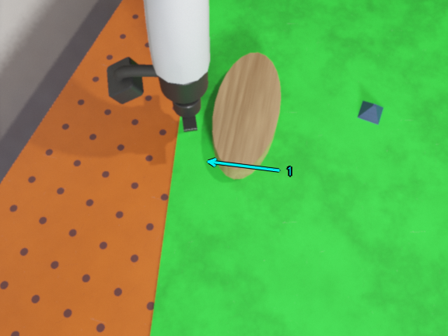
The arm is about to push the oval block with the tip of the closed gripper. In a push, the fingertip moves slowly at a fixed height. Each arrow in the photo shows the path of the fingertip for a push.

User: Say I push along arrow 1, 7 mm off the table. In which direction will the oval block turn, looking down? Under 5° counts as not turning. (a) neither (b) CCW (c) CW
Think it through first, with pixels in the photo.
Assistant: The push goes from (278, 170) to (208, 161).
In the photo, it goes mostly left.
The center of mass is at (246, 113).
The push's line passes below the center of mass.
Pushing left, below the center of mass, turns it clockwise.
Answer: c
